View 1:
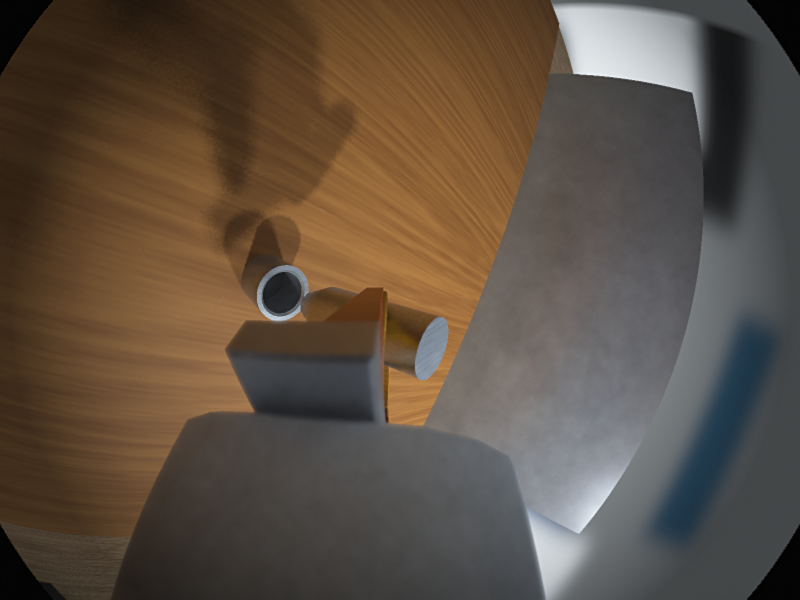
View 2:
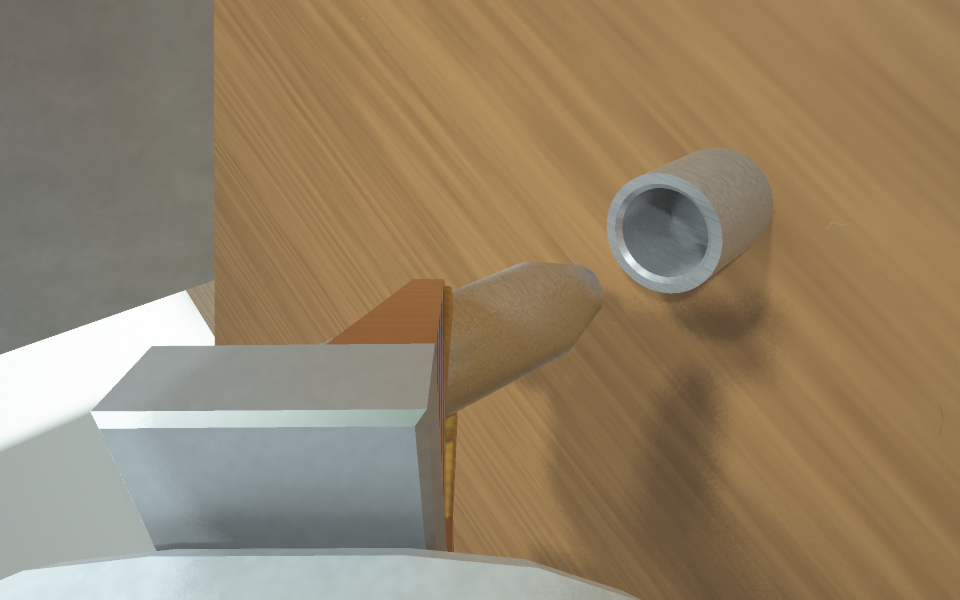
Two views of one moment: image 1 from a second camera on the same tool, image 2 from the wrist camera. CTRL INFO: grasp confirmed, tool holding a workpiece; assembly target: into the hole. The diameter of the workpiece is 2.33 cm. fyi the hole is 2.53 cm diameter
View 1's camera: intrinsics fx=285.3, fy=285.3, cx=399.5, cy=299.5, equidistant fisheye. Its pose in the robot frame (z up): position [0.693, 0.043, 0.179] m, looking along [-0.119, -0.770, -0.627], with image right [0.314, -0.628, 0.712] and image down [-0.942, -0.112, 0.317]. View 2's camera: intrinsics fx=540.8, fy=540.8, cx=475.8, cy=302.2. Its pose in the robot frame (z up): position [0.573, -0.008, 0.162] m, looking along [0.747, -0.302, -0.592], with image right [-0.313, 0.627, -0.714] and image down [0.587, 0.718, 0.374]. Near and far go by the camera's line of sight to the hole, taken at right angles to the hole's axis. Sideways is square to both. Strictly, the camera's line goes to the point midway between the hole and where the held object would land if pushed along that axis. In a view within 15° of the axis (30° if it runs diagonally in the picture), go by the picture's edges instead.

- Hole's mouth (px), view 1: (283, 293)
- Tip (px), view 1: (310, 304)
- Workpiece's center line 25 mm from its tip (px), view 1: (346, 318)
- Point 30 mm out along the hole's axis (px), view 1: (307, 311)
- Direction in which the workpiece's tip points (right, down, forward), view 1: [-0.81, -0.22, 0.54]
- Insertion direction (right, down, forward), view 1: [-0.71, -0.32, 0.63]
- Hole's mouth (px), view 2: (659, 235)
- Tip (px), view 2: (583, 289)
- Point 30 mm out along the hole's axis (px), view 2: (595, 273)
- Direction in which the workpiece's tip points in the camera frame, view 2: [0.82, -0.35, 0.46]
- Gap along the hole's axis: 32.1 mm
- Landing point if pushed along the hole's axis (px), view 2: (652, 247)
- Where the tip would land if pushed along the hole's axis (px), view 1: (284, 286)
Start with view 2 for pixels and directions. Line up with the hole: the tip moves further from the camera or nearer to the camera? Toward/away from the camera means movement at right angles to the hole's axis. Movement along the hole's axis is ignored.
Nearer
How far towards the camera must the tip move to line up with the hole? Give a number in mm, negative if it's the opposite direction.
4.0
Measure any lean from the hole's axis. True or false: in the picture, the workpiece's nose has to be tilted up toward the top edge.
True
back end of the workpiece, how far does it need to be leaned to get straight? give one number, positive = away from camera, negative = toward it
-8°
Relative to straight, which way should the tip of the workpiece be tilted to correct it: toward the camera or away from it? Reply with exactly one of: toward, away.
away
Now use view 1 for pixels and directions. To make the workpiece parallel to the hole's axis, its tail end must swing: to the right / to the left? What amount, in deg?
9° left
